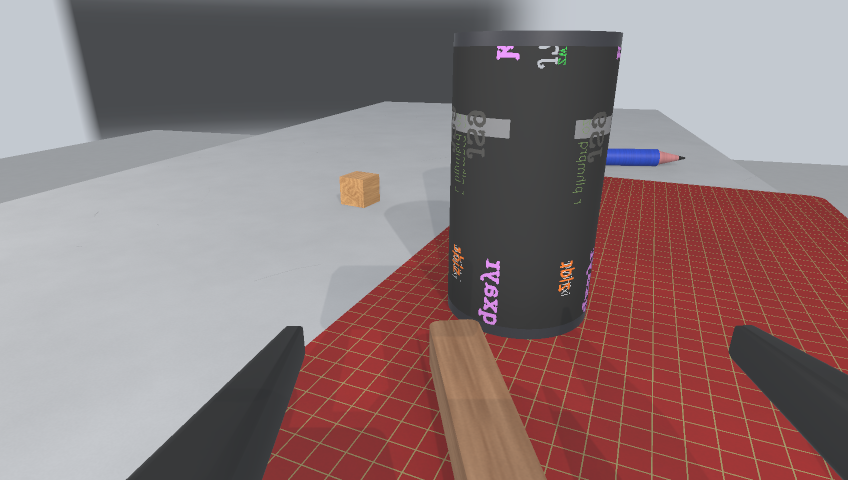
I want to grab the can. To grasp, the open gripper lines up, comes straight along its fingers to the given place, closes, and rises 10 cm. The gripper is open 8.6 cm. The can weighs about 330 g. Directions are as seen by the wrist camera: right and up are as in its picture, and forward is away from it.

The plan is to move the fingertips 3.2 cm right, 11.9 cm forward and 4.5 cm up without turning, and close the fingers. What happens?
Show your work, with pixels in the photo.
Open fingertips: [442, 183] and [636, 183]
Their height above the table: 6.1 cm
Way in: clear.
The fingers overlap it by 3.0 cm from their tips.
Width at the pads: 6.4 cm
Once gripped, the pads press on it about 5° from head-on.
Weight: about 330 g
Center of mass: [524, 181]
The pads can hold that.
Answer: It's held firmly, and lifts cleanly.
